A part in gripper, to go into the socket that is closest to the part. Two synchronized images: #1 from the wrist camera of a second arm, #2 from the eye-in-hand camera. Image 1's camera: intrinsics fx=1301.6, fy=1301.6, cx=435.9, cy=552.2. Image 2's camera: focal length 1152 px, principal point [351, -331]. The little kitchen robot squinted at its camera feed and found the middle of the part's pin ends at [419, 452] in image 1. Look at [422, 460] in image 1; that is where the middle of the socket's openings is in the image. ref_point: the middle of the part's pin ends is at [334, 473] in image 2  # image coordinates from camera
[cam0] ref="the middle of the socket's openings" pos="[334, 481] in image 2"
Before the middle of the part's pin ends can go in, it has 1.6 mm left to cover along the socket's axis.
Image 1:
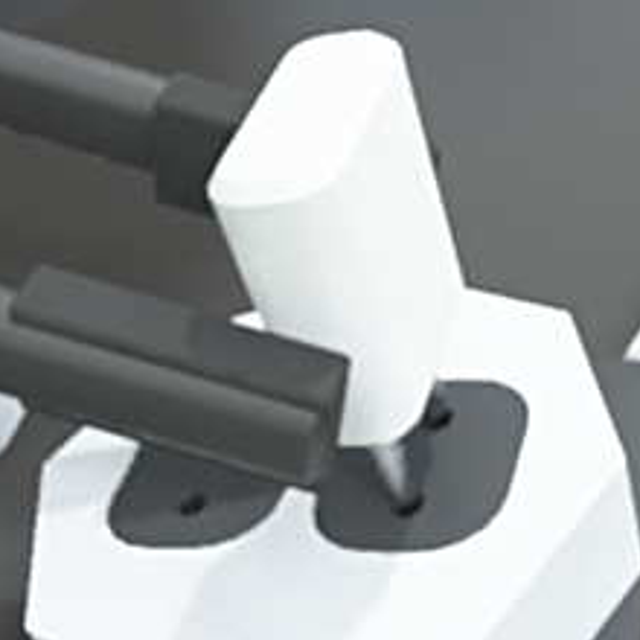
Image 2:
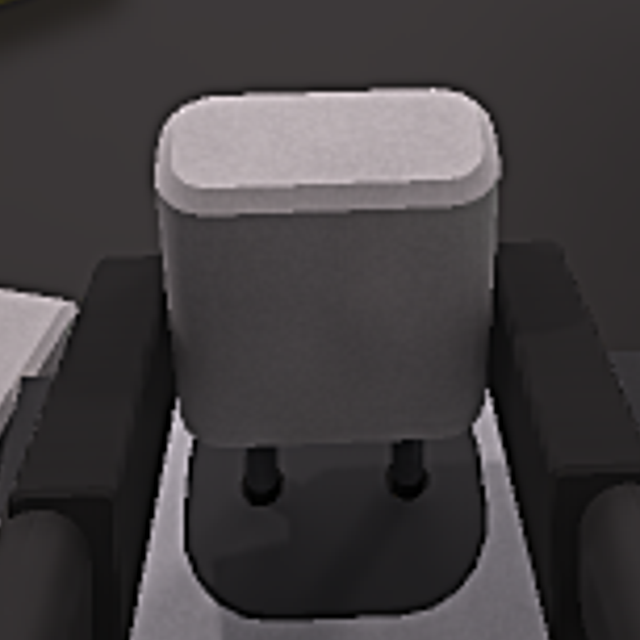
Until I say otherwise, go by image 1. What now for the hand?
It's lined up and straight, so slide it straight in.
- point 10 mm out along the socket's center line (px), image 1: [405, 411]
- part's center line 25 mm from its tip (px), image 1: [376, 322]
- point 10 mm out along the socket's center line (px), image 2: [333, 431]
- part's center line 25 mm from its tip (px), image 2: [331, 343]
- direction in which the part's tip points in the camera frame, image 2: [0.01, 0.92, 0.40]
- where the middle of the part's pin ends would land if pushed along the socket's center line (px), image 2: [334, 481]
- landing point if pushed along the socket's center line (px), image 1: [422, 460]
